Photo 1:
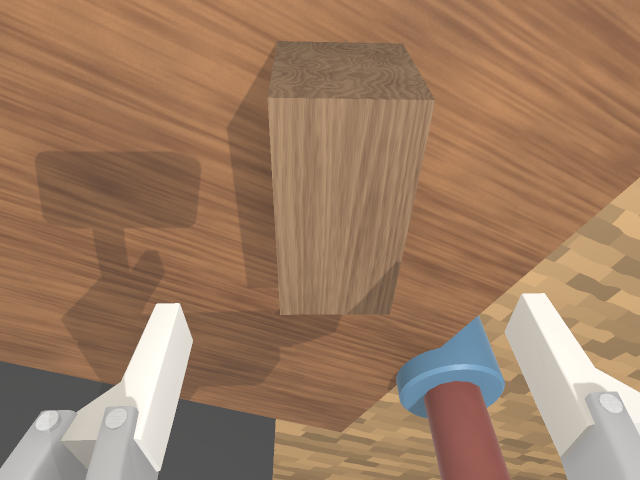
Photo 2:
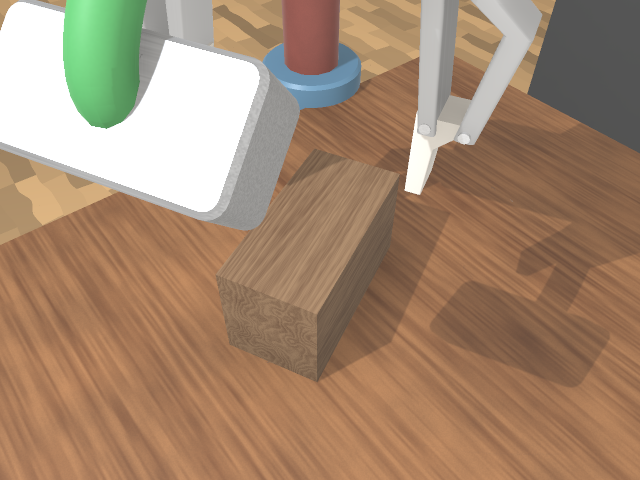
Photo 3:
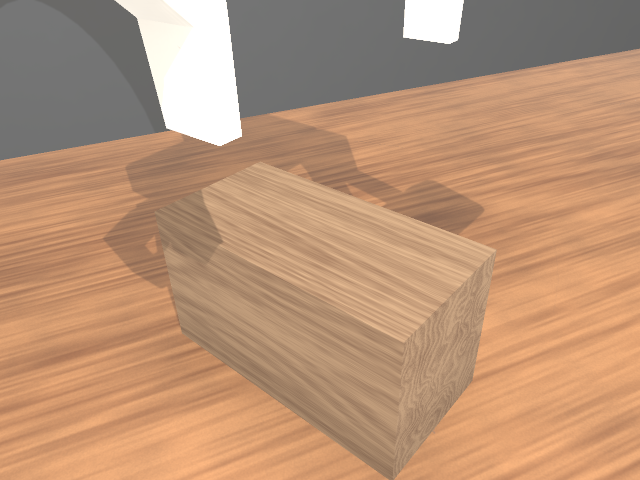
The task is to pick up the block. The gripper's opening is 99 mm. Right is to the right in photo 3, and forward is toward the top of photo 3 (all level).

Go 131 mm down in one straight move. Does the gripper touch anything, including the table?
Yes.
